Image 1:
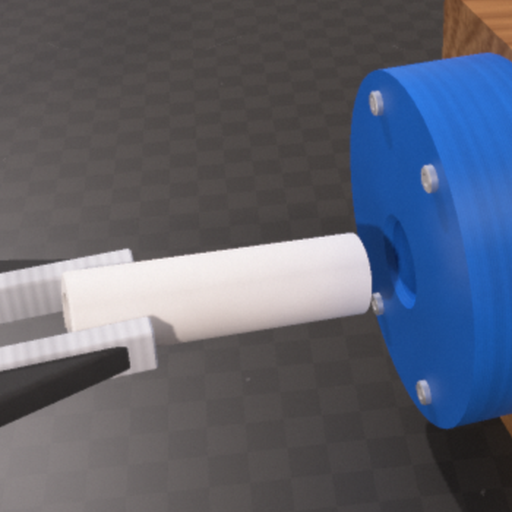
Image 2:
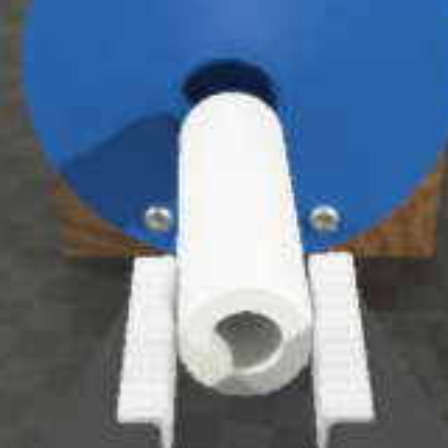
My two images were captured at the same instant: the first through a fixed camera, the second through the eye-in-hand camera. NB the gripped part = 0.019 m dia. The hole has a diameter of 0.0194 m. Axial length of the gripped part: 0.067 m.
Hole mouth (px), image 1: (399, 261)
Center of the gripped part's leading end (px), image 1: (356, 273)
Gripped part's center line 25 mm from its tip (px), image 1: (253, 288)
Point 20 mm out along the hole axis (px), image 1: (318, 277)
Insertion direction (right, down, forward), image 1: [0.97, -0.17, 0.20]
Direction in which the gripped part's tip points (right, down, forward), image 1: [0.94, -0.11, 0.31]
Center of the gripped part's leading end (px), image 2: (231, 142)
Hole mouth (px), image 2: (226, 113)
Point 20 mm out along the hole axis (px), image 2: (222, 168)
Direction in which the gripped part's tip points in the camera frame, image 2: [0.02, -0.58, 0.81]
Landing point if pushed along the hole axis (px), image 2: (233, 112)
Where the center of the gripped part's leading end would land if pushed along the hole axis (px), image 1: (401, 264)

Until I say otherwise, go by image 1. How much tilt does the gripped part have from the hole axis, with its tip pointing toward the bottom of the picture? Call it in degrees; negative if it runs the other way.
3

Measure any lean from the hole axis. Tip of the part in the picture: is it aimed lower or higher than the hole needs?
lower

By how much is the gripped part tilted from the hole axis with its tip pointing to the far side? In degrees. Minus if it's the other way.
7

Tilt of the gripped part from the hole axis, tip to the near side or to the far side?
Far side

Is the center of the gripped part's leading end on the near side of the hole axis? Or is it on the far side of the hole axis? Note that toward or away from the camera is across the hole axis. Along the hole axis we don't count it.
Near side

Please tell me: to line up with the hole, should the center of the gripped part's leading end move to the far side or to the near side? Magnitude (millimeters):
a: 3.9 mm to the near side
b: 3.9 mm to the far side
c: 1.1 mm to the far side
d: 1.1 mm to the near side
c

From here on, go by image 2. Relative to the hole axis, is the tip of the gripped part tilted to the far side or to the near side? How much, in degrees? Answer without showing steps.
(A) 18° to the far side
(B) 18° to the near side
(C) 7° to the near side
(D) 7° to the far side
D

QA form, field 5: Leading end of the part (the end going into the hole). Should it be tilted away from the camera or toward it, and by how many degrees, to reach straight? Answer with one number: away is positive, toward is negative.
-7°
